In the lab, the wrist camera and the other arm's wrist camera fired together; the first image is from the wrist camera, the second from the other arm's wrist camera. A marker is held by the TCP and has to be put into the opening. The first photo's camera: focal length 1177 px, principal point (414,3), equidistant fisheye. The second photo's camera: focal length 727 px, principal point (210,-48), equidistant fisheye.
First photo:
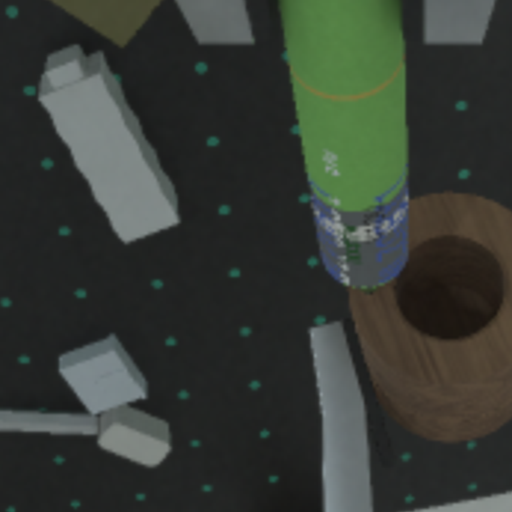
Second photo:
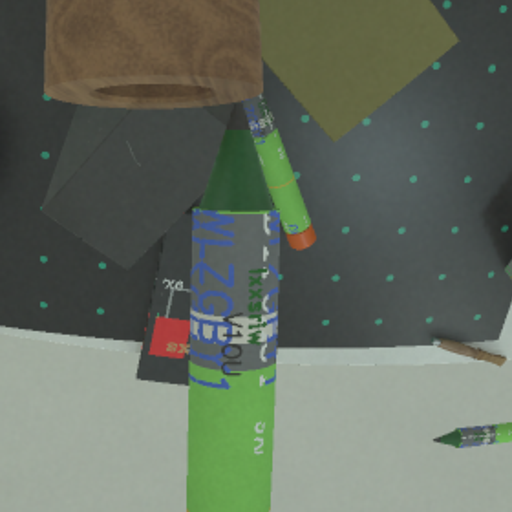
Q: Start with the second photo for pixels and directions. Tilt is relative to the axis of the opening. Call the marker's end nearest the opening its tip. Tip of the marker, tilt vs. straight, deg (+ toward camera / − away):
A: 4°

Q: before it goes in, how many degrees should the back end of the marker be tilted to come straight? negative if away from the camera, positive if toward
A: +4°

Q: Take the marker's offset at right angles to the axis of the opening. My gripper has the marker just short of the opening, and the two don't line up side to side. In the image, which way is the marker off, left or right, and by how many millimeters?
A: Right, 13.0 mm

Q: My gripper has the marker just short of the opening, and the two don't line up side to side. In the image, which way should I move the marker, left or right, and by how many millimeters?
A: Left, 13.0 mm

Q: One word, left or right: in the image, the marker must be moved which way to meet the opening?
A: left

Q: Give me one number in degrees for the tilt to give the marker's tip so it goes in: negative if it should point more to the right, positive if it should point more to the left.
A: +3°

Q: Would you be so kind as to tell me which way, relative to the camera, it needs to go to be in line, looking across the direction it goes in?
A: Toward the camera
